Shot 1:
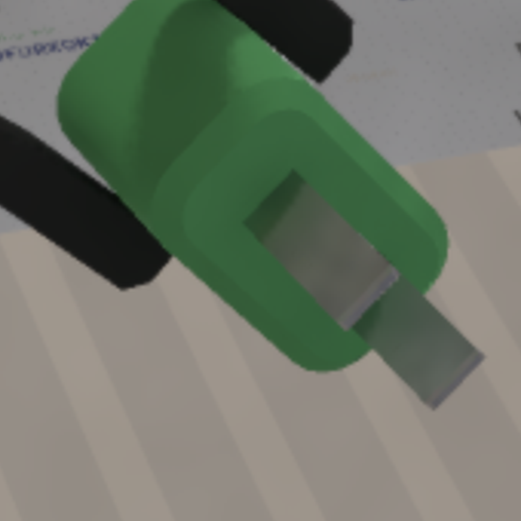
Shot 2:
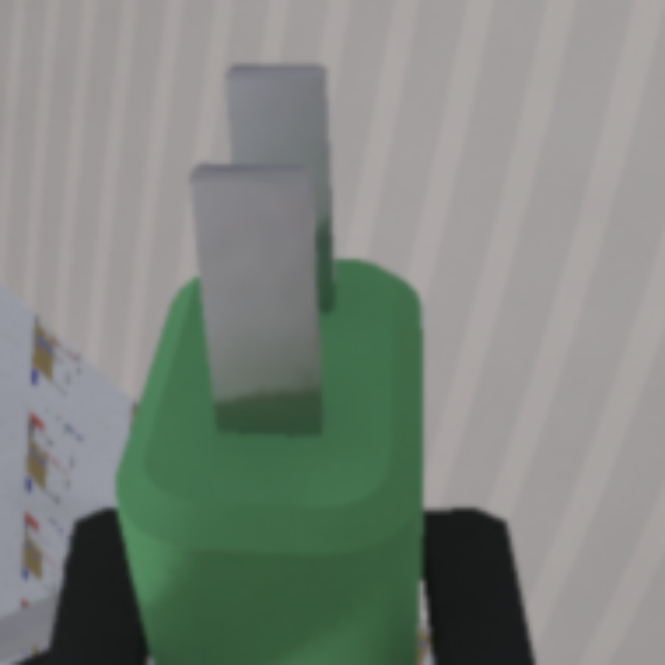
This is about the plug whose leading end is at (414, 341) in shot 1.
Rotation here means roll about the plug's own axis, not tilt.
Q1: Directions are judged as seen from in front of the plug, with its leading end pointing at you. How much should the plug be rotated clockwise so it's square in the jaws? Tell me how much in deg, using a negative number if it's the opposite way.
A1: -5
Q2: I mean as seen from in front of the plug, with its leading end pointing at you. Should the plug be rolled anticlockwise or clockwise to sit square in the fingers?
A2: anticlockwise
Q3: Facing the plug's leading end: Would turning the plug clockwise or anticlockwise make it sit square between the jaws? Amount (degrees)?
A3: anticlockwise, 5 degrees
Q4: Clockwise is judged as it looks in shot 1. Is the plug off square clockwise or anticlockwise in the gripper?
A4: clockwise
